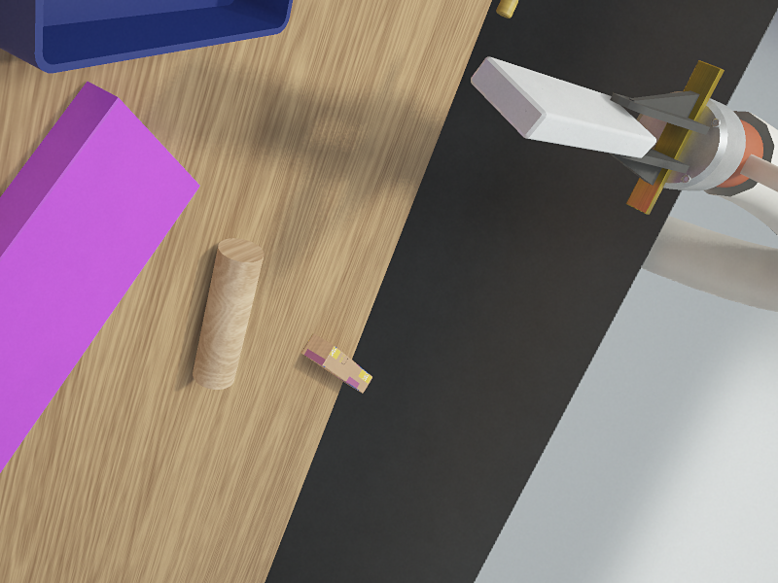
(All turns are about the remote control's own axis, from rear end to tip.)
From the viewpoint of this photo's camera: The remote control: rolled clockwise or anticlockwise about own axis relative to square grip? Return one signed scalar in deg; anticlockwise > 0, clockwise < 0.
-17
